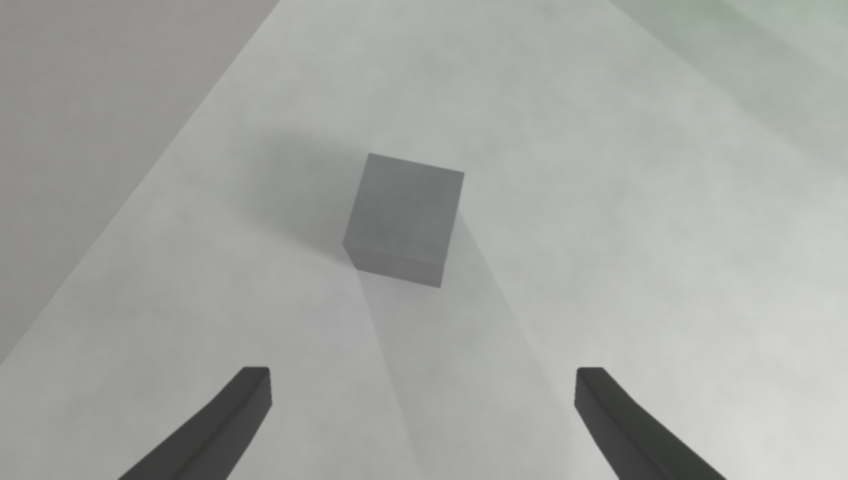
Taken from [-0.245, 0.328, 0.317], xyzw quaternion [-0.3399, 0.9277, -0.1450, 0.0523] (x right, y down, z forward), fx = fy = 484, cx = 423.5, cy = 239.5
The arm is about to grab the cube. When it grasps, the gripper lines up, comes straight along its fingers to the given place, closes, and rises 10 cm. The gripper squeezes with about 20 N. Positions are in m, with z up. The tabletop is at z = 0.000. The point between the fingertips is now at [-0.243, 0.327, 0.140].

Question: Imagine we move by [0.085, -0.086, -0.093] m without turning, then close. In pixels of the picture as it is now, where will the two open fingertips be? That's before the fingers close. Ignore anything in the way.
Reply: [321, 181] and [495, 182]

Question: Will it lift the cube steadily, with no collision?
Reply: Yes.

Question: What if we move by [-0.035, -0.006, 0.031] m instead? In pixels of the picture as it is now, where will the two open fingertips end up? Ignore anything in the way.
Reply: [341, 452] and [725, 453]

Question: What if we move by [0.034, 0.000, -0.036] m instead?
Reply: [240, 334] and [484, 335]

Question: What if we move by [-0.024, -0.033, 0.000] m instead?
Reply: [386, 357] and [684, 358]
